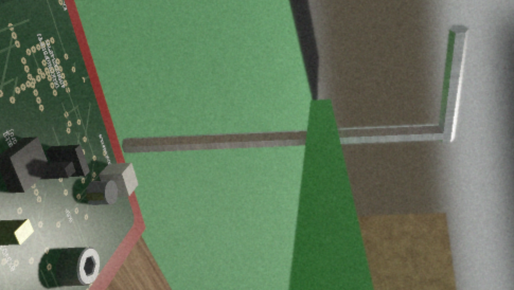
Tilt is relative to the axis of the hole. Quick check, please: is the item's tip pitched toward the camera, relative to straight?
Yes
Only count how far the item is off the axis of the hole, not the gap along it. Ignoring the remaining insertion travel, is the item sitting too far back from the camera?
No.
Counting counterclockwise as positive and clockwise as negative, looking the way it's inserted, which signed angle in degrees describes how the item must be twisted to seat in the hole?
-14°
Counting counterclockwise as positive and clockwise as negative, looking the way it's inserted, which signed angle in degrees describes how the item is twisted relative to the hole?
14°
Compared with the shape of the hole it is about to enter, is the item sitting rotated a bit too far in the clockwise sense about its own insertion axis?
No
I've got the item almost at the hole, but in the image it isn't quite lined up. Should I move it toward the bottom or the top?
bottom
